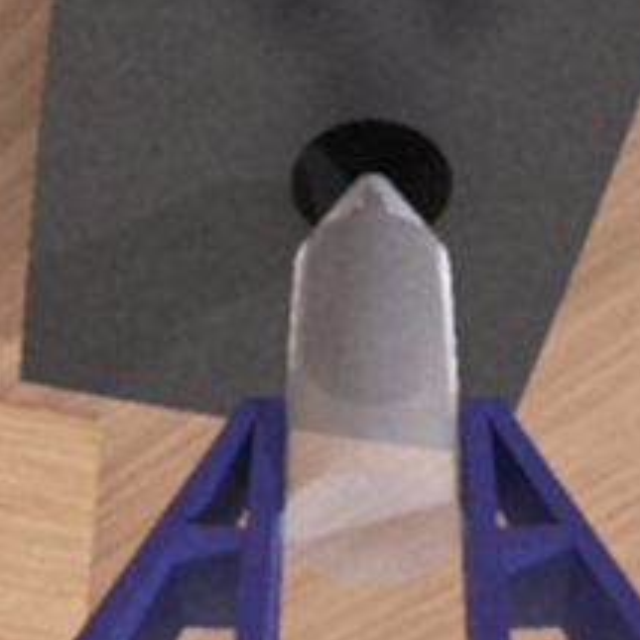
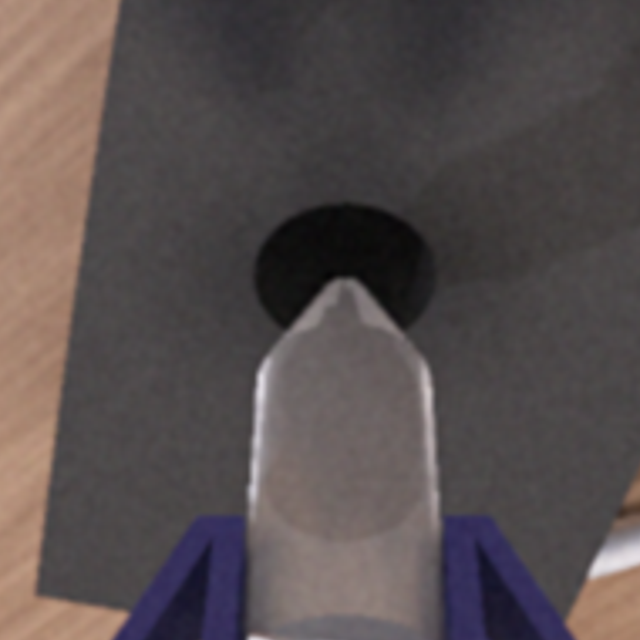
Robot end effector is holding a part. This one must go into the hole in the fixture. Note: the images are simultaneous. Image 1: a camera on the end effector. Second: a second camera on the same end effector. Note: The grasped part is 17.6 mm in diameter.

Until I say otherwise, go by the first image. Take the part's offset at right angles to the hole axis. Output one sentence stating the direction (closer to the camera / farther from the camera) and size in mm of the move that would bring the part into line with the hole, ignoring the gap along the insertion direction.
Move it 0.9 mm farther from the camera.

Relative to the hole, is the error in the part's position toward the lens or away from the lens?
Toward the lens
